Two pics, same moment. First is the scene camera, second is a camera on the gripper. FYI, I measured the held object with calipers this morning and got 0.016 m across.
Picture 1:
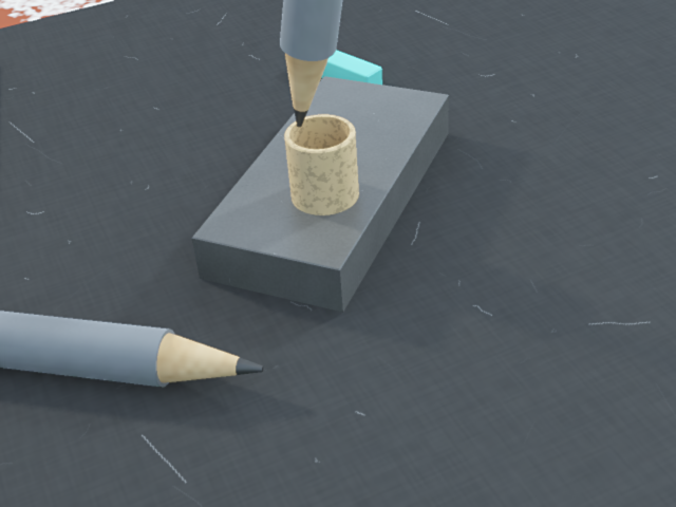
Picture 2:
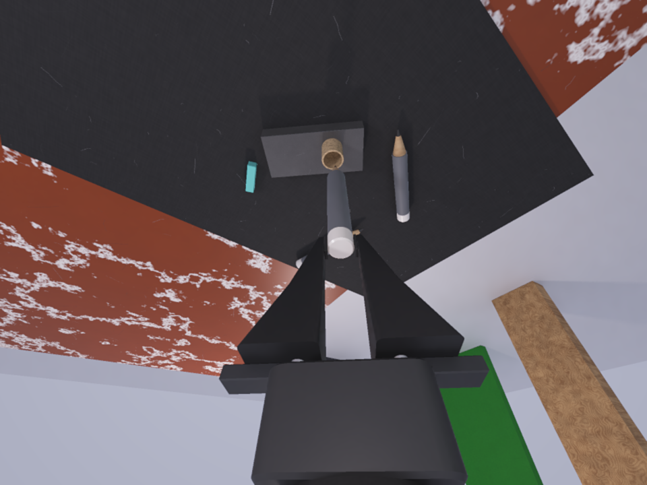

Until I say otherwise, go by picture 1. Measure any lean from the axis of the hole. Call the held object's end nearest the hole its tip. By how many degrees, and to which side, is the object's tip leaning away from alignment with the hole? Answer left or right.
10 degrees, left
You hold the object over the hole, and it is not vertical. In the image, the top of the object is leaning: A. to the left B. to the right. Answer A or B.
B
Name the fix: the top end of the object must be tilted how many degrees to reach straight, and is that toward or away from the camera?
5 degrees away from the camera
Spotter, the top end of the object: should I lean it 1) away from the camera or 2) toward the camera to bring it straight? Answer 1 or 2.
1
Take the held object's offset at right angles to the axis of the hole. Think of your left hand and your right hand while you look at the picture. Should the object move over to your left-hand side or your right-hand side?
It should move over to the right-hand side.
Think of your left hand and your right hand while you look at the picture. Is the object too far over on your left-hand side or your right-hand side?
It's too far over on the left-hand side.
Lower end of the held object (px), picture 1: (299, 125)
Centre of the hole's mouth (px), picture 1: (319, 132)
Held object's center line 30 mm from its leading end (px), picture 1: (308, 38)
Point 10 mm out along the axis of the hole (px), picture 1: (317, 103)
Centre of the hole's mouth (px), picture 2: (332, 160)
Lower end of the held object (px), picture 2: (335, 166)
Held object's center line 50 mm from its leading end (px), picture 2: (336, 189)
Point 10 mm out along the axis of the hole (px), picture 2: (333, 165)
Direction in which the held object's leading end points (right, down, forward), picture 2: [0.01, -0.59, 0.80]
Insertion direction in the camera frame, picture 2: [-0.01, -0.73, 0.68]
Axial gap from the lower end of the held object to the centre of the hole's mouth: 2.6 mm
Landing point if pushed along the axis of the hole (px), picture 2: (335, 165)
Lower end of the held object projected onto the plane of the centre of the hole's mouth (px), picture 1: (299, 133)
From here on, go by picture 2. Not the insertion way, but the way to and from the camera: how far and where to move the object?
5.6 mm closer to the camera
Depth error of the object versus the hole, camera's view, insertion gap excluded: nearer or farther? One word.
farther
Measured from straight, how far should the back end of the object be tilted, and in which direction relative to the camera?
11°, away from the camera
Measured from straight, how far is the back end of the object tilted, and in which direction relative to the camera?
11°, toward the camera
